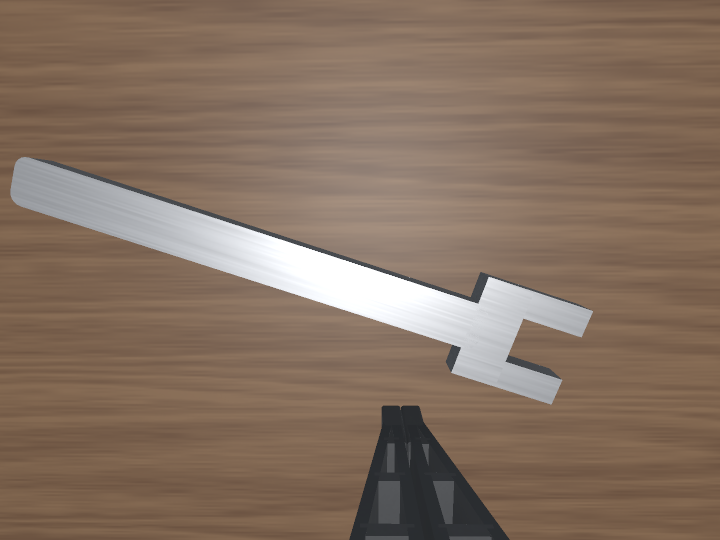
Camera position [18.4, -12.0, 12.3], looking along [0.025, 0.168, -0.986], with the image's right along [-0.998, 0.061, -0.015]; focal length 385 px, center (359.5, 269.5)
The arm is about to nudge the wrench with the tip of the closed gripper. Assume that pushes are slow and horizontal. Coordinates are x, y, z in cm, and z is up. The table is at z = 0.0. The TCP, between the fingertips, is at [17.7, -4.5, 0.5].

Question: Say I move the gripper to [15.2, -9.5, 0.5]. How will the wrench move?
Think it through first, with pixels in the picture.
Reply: The push goes from [400, 428] to [474, 278].
In the picture, it goes mostly up.
The center of mass is at [327, 276].
The push's line passes right of the center of mass.
Pushing up, right of the center of mass, turns it counterclockwise.
Answer: It slides, and turns counterclockwise by about 20° (seen from above).
